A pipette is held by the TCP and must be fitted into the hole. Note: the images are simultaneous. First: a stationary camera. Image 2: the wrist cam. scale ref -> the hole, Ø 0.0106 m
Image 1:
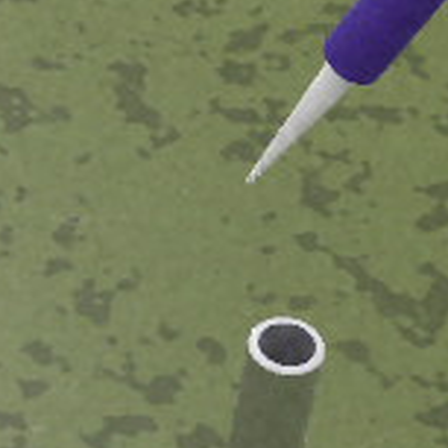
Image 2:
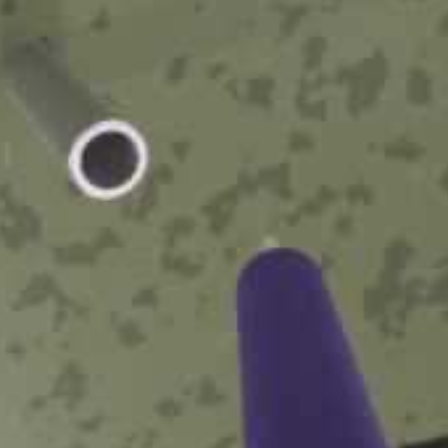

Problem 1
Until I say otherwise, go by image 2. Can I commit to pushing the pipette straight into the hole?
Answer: No. Tilt the pipette's tail end 19 degrees right and 9 degrees toward the bottom of the picture, pivoting on its leading end. Move the pipette 13 mm left. Then slide it straight in.
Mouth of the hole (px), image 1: (287, 344)
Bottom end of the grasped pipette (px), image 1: (249, 180)
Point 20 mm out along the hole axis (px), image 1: (303, 268)
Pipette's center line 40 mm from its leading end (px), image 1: (369, 38)
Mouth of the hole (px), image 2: (109, 160)
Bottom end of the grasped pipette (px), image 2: (268, 239)
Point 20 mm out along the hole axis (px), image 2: (140, 195)
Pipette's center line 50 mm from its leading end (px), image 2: (287, 323)
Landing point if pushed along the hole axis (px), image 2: (180, 158)
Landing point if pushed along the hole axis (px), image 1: (217, 349)
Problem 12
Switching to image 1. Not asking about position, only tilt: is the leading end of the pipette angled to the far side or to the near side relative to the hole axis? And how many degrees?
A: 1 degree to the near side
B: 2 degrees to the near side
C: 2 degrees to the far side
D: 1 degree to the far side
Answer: C
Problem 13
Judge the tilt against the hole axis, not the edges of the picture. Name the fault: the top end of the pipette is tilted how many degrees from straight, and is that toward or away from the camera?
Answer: 2 degrees toward the camera
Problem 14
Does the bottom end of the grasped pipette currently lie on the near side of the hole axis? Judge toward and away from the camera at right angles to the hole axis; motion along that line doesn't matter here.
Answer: Yes
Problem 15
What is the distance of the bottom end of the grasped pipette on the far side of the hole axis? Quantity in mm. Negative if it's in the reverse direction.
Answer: -4
